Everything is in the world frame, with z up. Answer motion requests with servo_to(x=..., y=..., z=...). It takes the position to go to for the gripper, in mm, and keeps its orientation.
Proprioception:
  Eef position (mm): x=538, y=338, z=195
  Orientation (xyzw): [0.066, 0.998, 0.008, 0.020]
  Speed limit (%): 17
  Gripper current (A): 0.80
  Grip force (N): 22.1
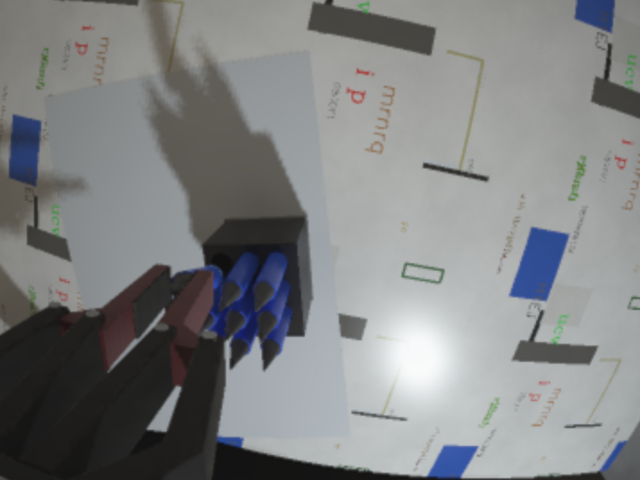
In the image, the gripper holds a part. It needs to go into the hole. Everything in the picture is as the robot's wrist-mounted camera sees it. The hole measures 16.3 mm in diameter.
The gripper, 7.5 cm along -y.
servo_to(x=538, y=263, z=195)
